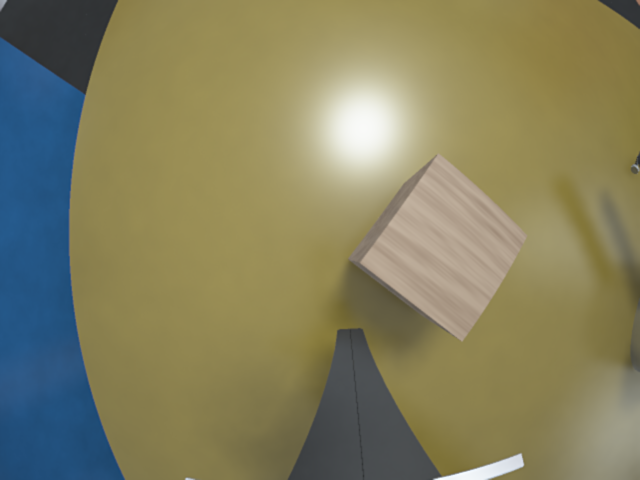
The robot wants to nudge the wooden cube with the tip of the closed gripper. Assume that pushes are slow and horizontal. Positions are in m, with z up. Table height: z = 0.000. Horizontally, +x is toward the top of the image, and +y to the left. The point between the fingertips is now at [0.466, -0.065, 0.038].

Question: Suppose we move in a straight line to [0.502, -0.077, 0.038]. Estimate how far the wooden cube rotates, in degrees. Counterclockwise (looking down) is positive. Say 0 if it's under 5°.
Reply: -18
